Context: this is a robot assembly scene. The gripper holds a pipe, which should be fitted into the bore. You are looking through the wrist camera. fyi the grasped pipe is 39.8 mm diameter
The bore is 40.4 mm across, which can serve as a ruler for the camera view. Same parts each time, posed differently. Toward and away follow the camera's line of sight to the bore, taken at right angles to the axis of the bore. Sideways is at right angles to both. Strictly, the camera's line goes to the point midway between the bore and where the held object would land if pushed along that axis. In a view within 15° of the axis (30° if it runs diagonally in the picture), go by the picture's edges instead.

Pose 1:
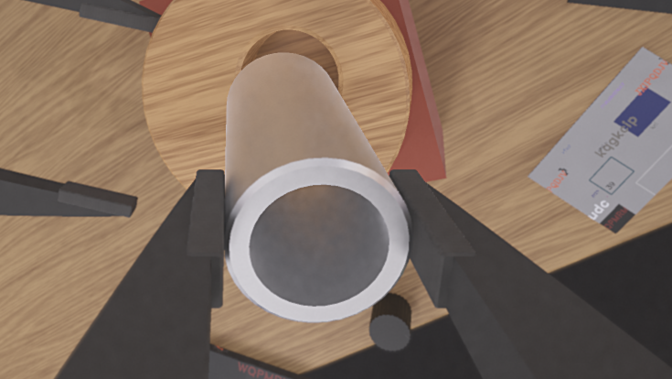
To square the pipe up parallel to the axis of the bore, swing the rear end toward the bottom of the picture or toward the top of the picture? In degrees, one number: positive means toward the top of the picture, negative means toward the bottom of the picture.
+6

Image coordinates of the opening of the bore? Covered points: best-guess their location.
(287, 81)

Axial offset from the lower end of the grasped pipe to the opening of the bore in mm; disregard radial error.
25.9 mm

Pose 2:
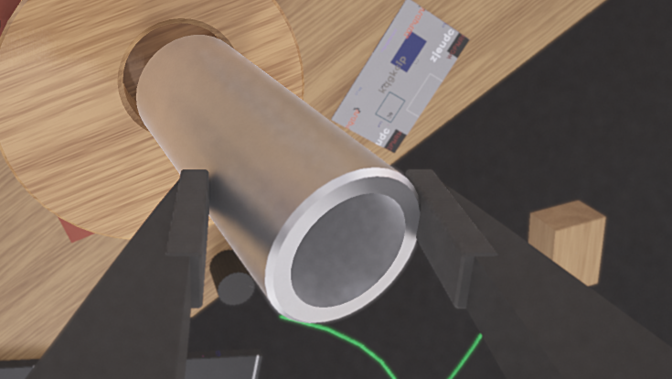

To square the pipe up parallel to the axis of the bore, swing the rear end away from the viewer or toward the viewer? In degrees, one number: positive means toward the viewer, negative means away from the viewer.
+11

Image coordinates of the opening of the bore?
(180, 80)

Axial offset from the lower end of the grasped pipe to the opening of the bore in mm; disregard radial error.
10.0 mm

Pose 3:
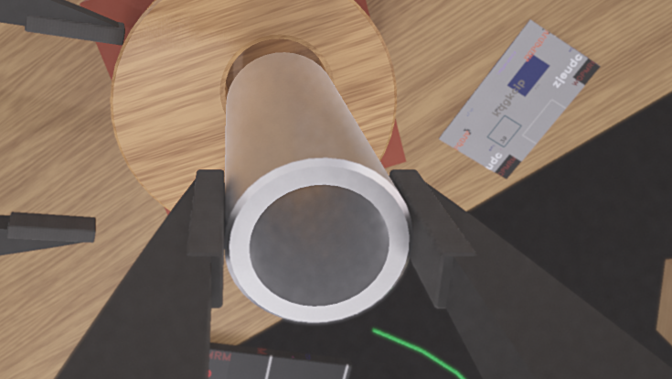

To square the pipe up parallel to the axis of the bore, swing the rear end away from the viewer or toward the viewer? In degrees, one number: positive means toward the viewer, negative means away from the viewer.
0

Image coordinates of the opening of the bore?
(277, 91)

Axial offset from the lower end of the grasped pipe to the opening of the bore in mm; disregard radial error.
18.2 mm

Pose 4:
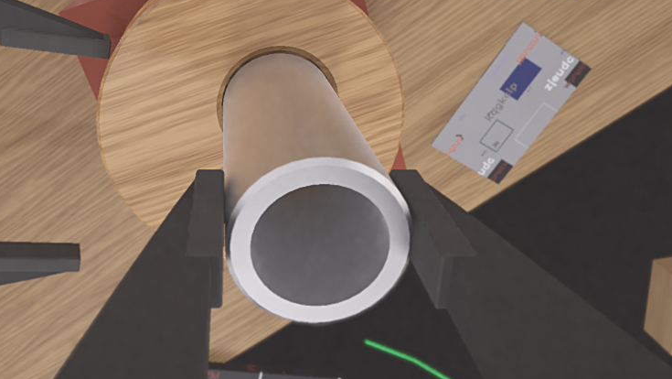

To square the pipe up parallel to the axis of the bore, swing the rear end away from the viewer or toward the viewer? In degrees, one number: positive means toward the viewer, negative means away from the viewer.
-1

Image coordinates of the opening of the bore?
(278, 106)

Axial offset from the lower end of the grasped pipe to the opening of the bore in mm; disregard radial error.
1.0 mm

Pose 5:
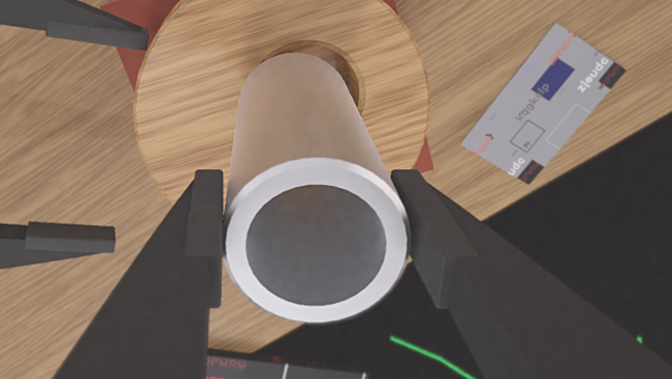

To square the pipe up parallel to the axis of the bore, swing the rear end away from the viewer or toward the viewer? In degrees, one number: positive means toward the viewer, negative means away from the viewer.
-1

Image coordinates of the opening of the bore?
(306, 98)

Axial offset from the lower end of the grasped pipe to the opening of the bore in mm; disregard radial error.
10.2 mm

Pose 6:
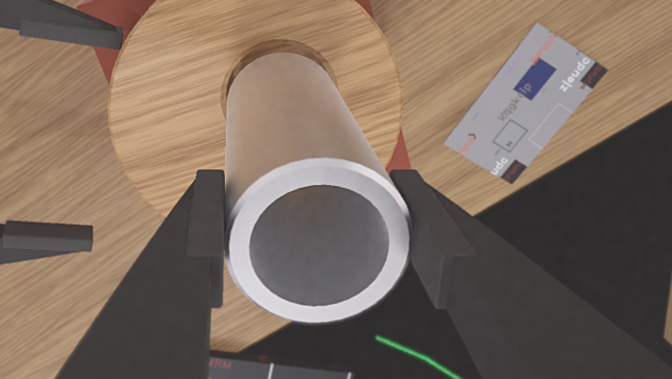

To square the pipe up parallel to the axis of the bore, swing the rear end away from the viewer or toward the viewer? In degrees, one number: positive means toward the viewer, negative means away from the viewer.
0

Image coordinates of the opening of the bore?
(279, 97)

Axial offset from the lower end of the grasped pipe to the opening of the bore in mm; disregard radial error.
11.2 mm
